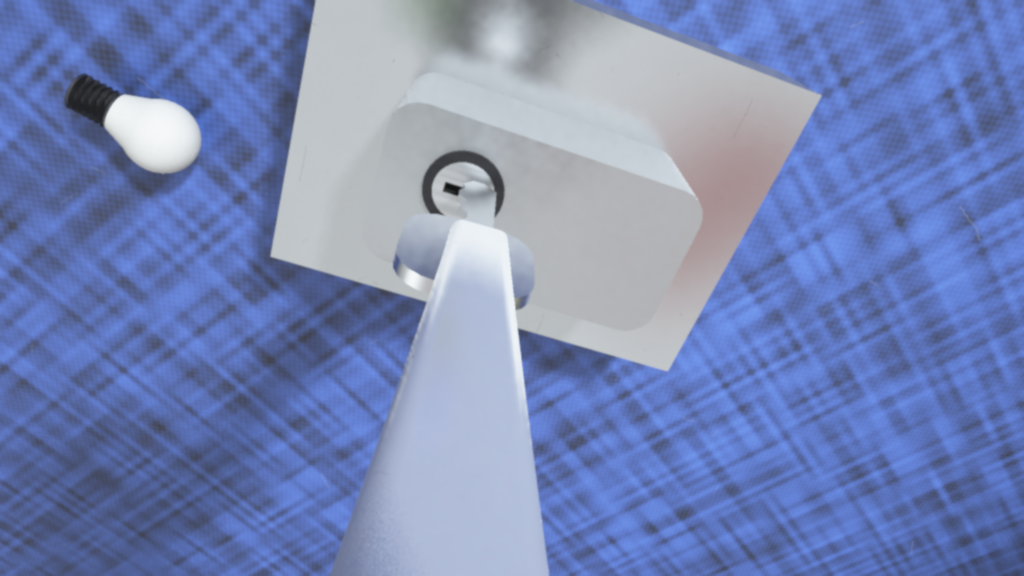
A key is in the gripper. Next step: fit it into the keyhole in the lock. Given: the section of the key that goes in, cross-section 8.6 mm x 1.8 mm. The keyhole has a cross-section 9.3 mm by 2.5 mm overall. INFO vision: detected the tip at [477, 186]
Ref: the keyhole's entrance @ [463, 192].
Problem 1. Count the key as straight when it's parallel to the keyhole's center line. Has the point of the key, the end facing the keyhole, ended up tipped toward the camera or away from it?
Toward the camera
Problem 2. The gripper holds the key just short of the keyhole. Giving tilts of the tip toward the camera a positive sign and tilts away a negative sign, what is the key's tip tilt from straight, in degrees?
+2°
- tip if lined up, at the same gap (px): [462, 194]
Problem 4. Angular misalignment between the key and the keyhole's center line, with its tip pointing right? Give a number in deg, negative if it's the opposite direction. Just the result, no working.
0
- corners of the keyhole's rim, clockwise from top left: [445, 181], [483, 193], [480, 203], [442, 191]
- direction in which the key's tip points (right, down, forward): [0.01, -0.52, 0.85]
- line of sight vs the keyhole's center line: 21 degrees
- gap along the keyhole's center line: 1.3 mm
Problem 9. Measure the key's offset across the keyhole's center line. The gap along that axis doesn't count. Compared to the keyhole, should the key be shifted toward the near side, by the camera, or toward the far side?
Toward the far side, 2.7 mm.
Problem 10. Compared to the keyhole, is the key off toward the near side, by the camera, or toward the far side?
Toward the near side, 2.7 mm.
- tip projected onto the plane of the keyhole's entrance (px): [478, 184]
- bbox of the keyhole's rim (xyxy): [442, 181, 483, 203]
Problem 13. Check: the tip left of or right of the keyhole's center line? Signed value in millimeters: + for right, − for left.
3.1
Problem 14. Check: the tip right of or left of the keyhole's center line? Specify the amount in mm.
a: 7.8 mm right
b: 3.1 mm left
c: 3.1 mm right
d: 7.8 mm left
c
